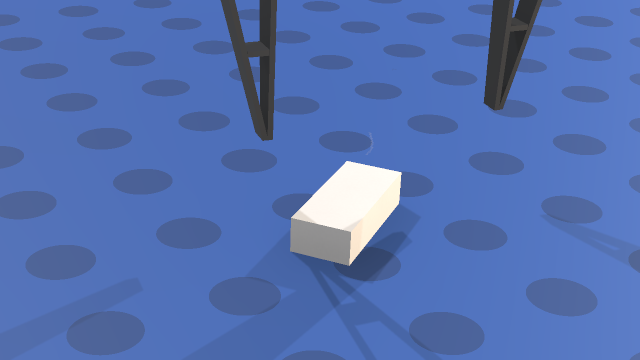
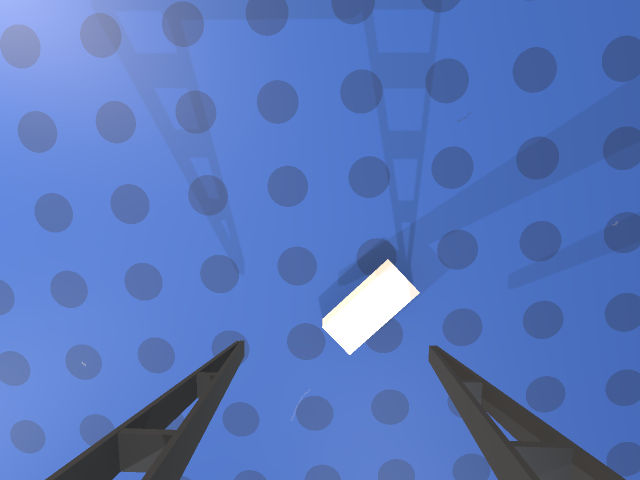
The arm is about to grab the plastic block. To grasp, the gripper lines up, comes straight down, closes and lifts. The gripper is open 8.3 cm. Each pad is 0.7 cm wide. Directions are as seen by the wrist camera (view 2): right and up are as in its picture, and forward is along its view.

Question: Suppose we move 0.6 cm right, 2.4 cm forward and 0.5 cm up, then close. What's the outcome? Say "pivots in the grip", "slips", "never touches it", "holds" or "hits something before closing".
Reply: holds
